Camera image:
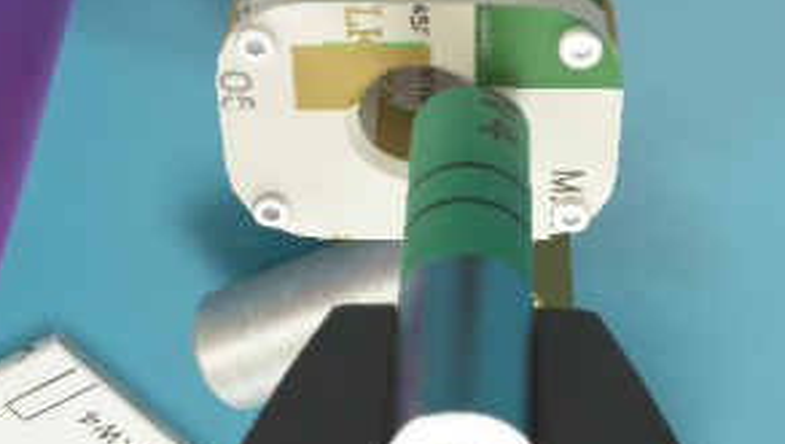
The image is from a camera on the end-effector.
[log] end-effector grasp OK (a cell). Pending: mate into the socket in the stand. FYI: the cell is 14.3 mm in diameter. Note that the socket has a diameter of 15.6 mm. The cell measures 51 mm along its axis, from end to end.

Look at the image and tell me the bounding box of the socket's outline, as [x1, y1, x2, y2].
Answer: [357, 73, 481, 171]
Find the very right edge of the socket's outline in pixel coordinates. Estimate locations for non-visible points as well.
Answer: (482, 126)
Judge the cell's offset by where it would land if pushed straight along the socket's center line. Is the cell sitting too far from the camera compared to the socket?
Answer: No
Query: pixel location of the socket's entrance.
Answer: (419, 123)
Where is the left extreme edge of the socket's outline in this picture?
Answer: (357, 121)
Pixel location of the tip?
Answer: (470, 131)
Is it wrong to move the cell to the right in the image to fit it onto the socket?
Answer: Yes
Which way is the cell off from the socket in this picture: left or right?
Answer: right
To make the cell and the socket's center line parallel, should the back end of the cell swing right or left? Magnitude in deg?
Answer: 0°
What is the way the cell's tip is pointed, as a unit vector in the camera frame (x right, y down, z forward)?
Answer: [0.05, -0.56, 0.83]
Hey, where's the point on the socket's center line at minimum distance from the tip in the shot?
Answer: (418, 145)
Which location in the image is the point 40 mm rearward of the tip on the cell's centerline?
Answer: (463, 385)
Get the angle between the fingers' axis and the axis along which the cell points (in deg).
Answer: 1°
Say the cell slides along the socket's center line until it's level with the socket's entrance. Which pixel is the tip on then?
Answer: (471, 110)
